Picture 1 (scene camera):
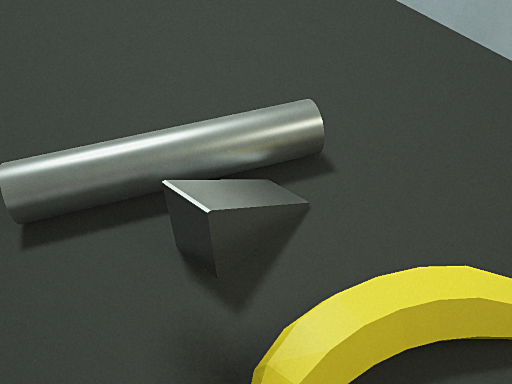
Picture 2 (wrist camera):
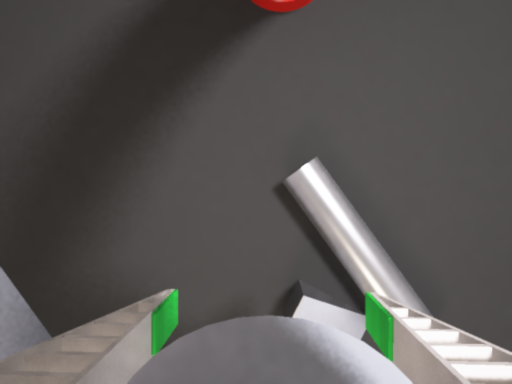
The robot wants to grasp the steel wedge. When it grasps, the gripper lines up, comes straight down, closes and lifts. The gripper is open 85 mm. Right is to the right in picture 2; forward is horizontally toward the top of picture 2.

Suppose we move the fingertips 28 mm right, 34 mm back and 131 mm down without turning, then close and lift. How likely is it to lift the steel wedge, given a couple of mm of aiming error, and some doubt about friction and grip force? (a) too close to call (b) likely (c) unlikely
c

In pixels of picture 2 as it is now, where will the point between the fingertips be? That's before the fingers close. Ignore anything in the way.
[303, 292]
